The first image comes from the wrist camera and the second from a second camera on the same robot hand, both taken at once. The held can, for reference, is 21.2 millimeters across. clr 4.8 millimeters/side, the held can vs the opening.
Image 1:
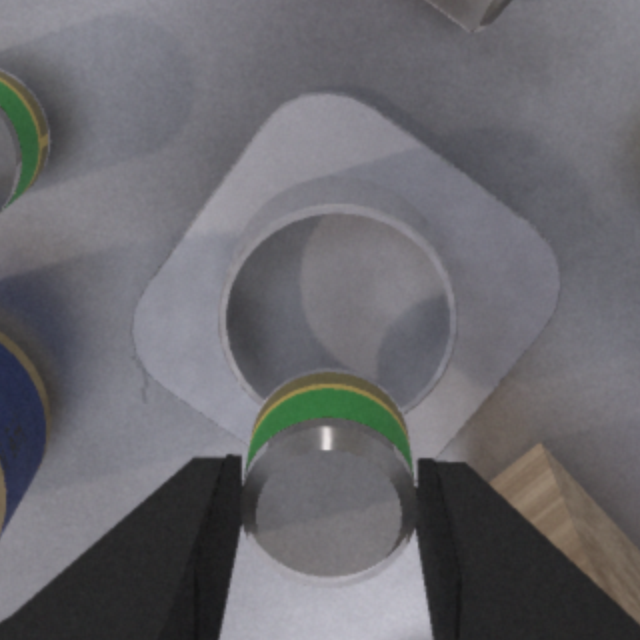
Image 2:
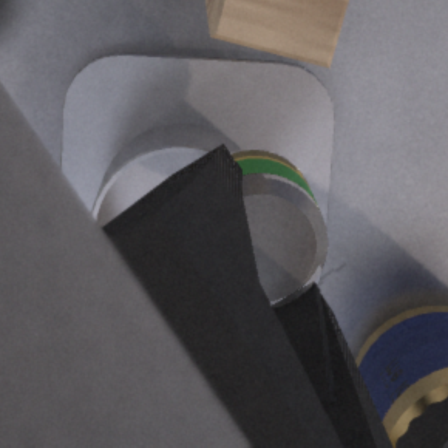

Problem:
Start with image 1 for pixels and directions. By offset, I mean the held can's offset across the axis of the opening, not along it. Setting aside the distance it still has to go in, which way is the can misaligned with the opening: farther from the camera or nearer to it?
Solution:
Farther
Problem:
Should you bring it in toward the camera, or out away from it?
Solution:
In toward the camera
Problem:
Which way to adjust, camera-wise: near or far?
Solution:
Near.
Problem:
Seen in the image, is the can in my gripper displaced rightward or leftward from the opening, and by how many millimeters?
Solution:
Leftward, 1 mm
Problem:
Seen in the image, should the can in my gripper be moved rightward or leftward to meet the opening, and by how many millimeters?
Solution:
Rightward, 1 mm
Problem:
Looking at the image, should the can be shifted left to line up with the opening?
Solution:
No
